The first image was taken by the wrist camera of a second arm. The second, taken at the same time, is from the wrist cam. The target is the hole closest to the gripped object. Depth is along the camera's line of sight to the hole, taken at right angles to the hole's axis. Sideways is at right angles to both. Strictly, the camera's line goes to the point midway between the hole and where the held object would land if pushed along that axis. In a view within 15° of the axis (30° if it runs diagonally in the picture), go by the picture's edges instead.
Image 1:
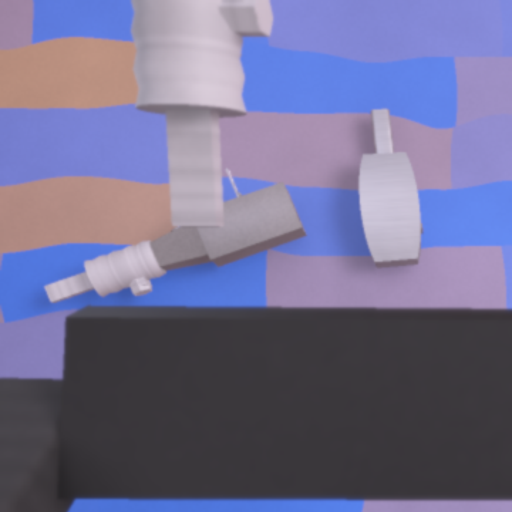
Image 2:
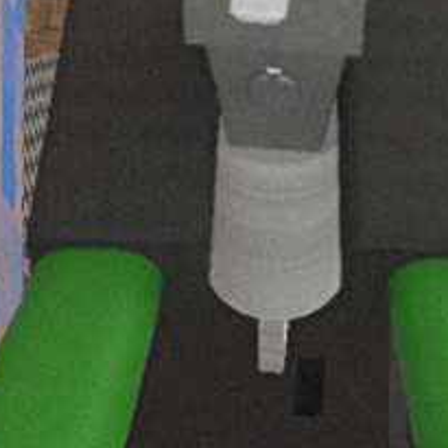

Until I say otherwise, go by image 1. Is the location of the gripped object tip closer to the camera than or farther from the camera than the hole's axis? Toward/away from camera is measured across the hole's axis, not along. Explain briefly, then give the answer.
Image 1: tip at [198, 226], hole at [210, 313]
Image 2: tip at [273, 346], hole at [308, 386]
Let g be the gap along the axis, d the offset away from image 1's camera, and s the offset to the right in image 1
s ≈ -1.4 mm
In image 1 it looks 9.0 mm out along the axis: 1.0 g - 0.1 d = 9.0
In image 2 it looks -1.8 mm across the axis (right is positive): -0.99 d - 0.11 s = -1.8
Solving: g = 9.2 mm, d = 2.0 mm
So: Farther
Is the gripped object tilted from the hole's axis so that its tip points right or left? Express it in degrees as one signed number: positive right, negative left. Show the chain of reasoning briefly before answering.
Tip at [198, 226]
20 mm back along its center line: [187, 26]
If it were straight, that would be at [205, 38]
The difference has a component of 17.3 px left
At about 10.86 px/mm, that's 17.3 / 10.86 = 1.6 mm
Its back end leans asin(1.6 / 20) = 5° that way, so its tip points right
So: 5
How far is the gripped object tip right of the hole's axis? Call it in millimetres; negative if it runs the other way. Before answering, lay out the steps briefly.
Tip at [198, 226], hole at [210, 313]
Gap along the axis ≈ 9.2 mm
Pushed straight in, it lands at [195, 315]
Its miss has a component of 15.0 px left
Scale that way ≈ 10.77 px/mm
Offset = 15.0 / 10.77 = 1.4 mm
So: -1.4
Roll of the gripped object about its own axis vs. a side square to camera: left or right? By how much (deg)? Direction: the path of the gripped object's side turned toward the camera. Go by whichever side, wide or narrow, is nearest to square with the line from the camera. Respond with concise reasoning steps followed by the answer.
Across its tip, its midline runs from [176, 226] to [220, 226]
Square to the camera, that would run from [173, 226] to [222, 226]
So it's rolled about 25° left
So: Left, 25 degrees
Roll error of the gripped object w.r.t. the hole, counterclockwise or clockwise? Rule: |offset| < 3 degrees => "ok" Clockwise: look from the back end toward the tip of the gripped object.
ok
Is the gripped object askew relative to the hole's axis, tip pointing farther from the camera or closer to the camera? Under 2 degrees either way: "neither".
Farther
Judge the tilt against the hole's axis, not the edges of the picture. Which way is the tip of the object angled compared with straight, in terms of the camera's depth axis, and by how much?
Away from the camera, 10°
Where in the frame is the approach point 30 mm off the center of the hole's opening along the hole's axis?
[220, 26]
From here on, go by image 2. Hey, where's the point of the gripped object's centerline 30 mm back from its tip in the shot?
[279, 87]
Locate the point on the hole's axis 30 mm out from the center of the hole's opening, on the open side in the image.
[241, 152]
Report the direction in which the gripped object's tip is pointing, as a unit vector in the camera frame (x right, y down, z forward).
[0.00, 0.75, 0.66]
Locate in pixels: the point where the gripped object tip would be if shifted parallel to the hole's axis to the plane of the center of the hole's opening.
[292, 409]
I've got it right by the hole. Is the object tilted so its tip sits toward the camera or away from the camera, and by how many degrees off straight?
Tip away from the camera, 4°
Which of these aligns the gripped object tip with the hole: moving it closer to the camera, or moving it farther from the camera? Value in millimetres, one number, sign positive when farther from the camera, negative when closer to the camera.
1.6
